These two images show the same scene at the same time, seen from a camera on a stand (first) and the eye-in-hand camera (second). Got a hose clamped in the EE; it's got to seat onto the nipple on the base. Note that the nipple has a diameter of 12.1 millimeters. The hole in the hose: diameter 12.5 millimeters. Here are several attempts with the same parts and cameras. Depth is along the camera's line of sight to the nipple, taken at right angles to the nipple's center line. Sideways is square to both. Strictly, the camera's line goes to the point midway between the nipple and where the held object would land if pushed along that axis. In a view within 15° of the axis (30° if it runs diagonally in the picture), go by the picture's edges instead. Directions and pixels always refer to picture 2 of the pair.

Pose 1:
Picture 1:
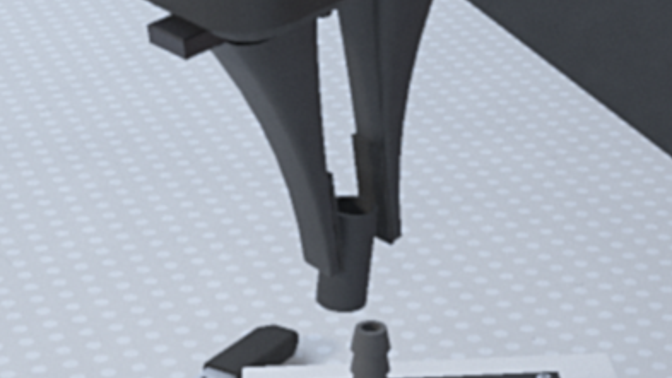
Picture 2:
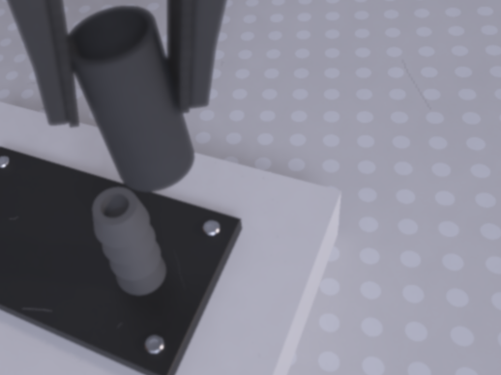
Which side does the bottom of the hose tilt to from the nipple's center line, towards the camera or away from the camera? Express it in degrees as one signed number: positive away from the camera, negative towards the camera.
-4

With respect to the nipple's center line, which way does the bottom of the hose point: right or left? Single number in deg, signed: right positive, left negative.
3
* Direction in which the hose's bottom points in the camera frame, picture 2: [0.27, 0.66, 0.70]

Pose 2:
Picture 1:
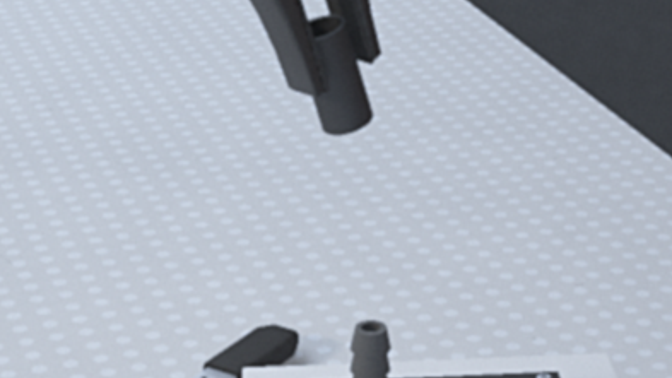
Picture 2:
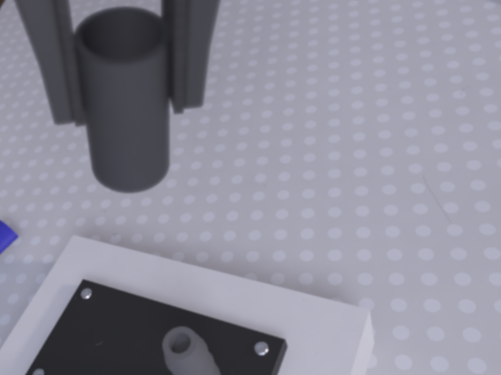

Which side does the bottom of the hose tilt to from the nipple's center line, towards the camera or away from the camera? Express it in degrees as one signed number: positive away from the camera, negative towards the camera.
10

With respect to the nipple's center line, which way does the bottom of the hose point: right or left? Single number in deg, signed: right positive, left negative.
-14
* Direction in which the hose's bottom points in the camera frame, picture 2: [0.04, 0.67, 0.74]

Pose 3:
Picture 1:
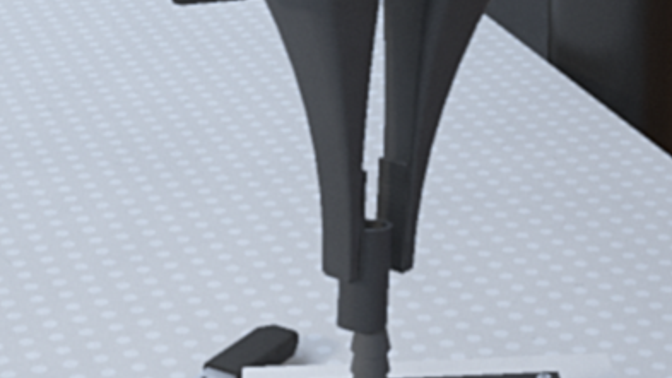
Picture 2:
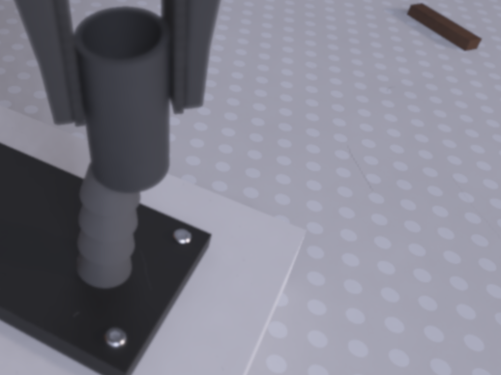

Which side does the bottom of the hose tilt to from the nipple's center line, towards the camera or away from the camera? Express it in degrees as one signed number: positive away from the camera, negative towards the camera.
9

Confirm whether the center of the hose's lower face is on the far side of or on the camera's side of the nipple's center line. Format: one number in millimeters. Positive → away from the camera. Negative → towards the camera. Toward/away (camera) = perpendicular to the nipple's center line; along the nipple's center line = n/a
0.4

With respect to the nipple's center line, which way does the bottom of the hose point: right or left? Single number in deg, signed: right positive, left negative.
7
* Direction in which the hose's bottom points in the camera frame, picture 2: [0.04, 0.67, 0.74]

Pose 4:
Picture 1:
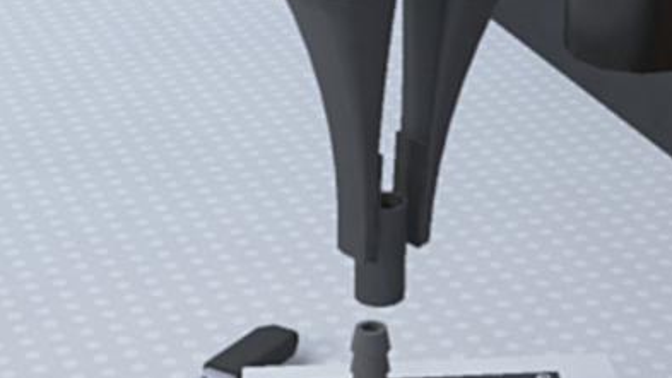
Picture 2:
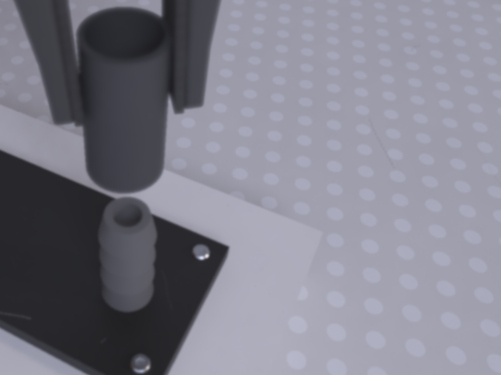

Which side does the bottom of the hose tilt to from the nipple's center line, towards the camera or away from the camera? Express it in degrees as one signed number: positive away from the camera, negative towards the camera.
0

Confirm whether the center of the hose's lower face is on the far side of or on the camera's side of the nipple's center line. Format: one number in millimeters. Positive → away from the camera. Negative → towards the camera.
3.5

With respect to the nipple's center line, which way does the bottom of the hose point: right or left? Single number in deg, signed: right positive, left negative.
0
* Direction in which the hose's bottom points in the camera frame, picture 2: [-0.01, 0.68, 0.73]

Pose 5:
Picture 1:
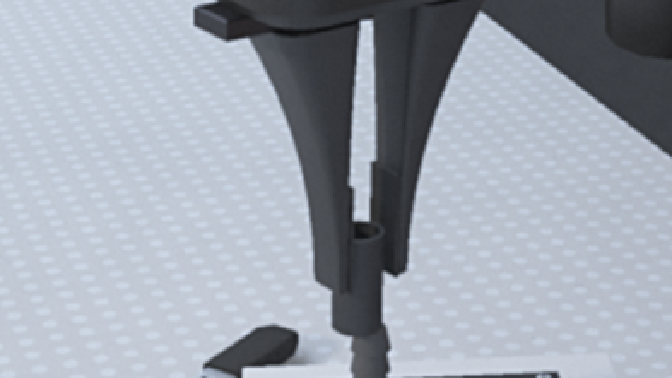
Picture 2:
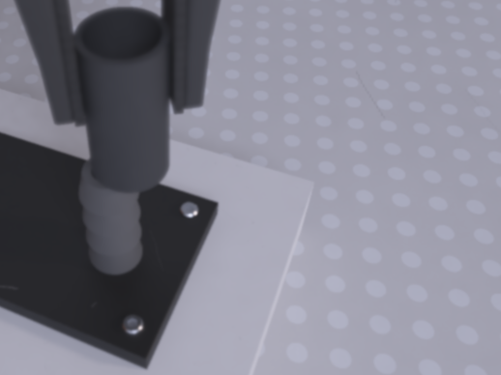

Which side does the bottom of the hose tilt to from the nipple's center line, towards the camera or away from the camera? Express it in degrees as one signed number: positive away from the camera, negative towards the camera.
0

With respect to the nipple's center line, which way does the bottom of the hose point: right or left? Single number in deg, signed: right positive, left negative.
0
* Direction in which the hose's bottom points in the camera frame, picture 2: [0.04, 0.67, 0.74]
